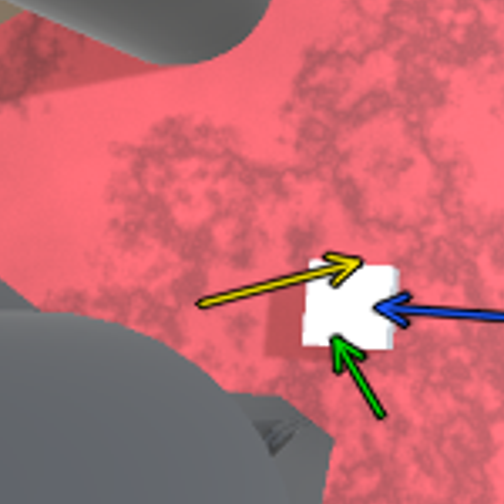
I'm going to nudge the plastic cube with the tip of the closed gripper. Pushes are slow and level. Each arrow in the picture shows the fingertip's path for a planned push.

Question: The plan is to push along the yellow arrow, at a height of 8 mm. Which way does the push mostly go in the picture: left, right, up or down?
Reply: right

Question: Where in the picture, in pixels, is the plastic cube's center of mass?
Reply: (352, 305)

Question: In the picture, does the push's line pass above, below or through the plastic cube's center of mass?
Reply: Above it

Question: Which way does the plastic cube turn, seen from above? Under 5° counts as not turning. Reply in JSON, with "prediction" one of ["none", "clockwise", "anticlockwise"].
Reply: {"prediction": "clockwise"}
